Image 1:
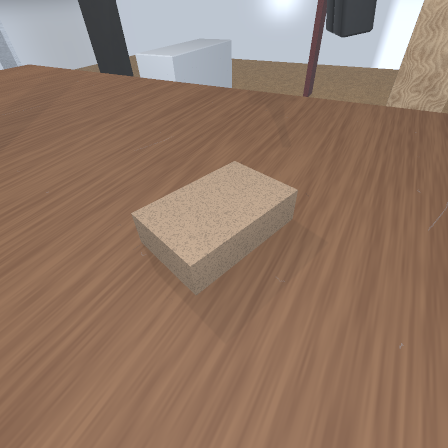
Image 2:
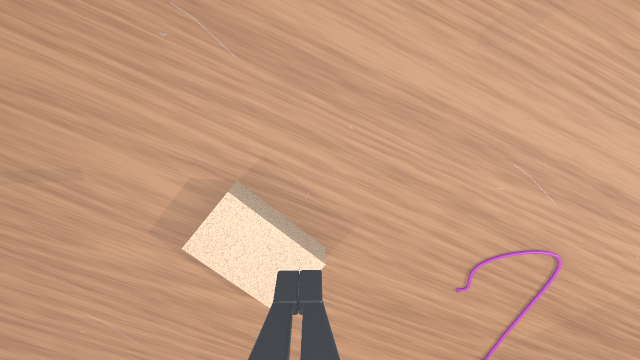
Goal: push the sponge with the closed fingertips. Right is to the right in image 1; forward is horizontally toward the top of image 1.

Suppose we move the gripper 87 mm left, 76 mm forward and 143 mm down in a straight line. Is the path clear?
No.
